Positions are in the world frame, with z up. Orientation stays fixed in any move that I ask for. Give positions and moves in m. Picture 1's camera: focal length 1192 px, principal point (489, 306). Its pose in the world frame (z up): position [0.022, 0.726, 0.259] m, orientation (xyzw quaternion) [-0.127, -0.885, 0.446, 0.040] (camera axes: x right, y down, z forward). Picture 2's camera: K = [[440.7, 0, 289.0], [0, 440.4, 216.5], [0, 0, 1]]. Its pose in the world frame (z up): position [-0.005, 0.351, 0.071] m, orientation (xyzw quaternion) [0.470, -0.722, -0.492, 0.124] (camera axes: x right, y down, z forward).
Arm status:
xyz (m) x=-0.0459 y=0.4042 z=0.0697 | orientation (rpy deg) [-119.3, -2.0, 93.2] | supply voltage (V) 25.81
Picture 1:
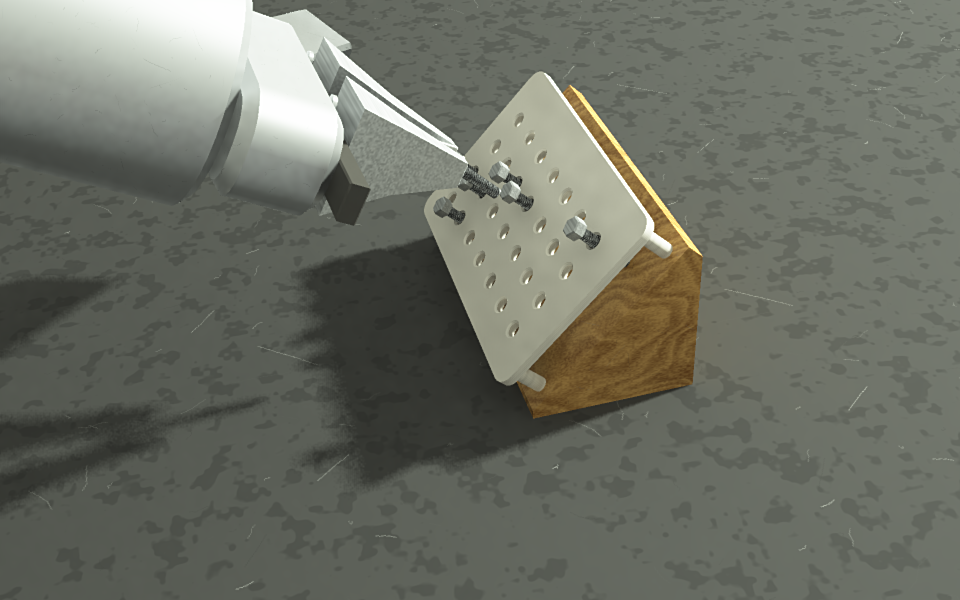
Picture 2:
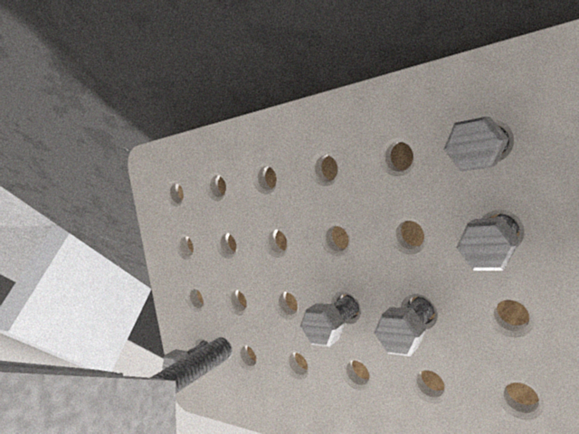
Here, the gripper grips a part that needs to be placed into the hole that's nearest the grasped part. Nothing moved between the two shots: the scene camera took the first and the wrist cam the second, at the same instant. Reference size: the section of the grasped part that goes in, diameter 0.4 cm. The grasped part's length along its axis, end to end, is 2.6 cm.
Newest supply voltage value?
25.81 V
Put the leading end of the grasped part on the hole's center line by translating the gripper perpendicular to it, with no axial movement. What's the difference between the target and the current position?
x=0.0004 y=0.0014 z=-0.0005
